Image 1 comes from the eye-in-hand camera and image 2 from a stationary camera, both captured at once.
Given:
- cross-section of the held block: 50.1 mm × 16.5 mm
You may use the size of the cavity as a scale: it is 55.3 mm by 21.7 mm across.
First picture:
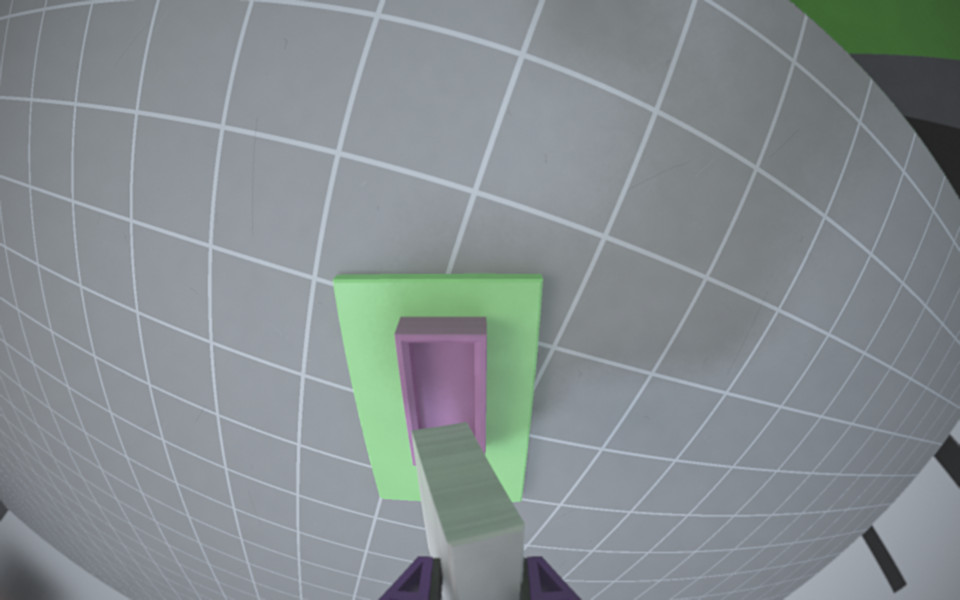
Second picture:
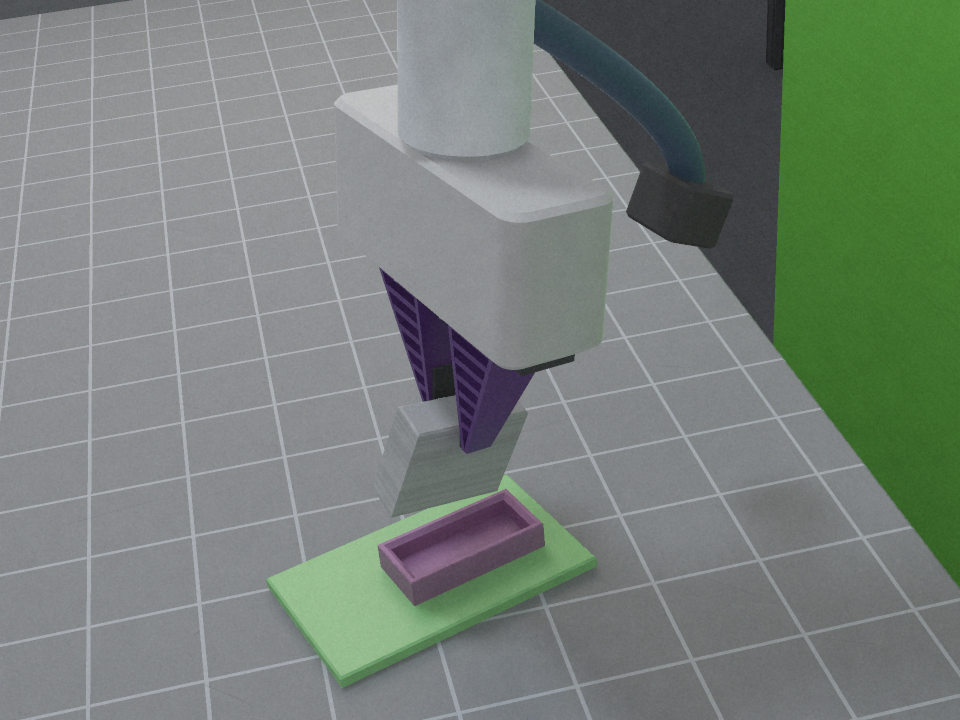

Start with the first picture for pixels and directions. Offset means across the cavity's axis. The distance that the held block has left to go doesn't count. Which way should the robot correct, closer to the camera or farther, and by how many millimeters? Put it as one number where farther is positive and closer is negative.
-9.5 mm
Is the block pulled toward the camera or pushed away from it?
pushed
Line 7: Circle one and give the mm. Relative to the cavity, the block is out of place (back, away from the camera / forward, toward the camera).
Back, away from the camera, 9.5 mm
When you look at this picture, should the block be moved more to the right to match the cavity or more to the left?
left
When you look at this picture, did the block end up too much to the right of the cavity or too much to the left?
right
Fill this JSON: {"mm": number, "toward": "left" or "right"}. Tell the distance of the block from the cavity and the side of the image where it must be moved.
{"mm": 2.5, "toward": "left"}
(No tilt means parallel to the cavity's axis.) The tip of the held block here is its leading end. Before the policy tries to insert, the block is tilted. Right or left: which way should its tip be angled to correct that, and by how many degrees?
Right, 15 degrees
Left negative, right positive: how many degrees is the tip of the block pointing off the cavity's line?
-15°
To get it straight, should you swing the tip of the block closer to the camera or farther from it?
closer
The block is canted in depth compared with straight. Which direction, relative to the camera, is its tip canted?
Away from the camera
